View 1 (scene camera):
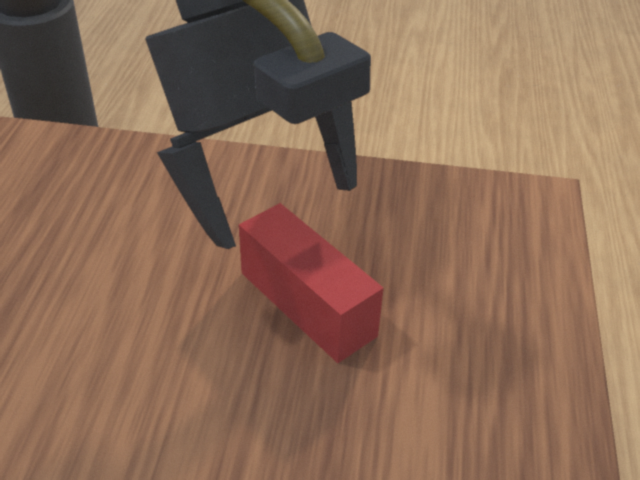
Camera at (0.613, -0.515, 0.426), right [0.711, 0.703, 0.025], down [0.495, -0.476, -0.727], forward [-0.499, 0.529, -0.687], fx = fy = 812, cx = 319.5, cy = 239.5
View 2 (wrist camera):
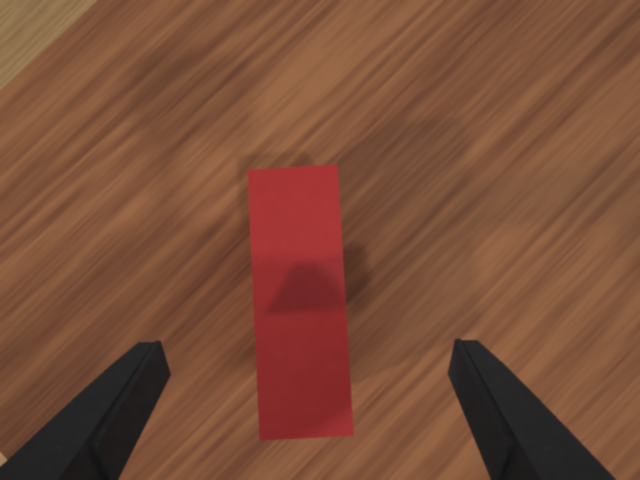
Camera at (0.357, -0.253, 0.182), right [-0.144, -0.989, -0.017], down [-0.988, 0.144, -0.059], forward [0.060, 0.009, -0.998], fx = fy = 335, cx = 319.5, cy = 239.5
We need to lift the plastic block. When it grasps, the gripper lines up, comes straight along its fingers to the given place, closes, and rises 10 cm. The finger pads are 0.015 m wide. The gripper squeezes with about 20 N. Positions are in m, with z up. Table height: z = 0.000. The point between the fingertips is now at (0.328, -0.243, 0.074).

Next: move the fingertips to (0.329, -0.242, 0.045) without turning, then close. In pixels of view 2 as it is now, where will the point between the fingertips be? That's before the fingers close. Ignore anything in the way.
(308, 333)

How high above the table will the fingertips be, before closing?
0.045 m

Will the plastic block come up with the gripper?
Yes.
